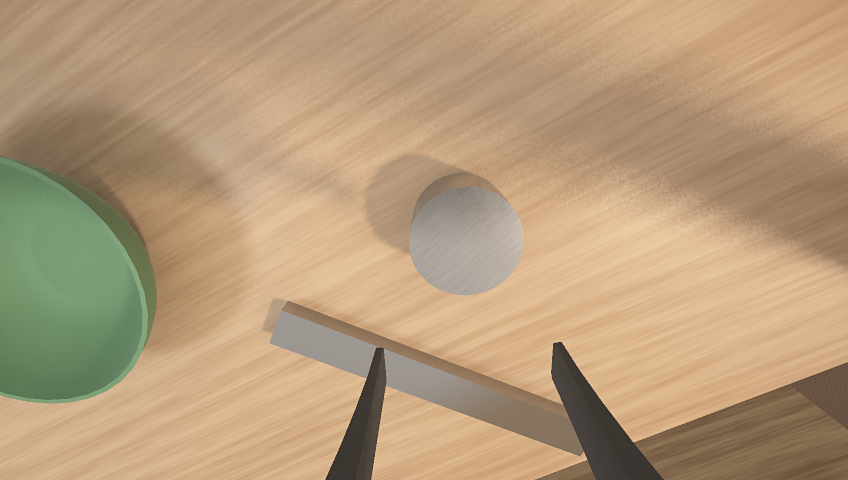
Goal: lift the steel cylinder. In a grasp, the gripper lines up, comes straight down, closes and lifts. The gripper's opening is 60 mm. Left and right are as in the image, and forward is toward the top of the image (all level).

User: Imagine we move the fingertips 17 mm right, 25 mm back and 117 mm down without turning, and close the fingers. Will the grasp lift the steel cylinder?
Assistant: No.
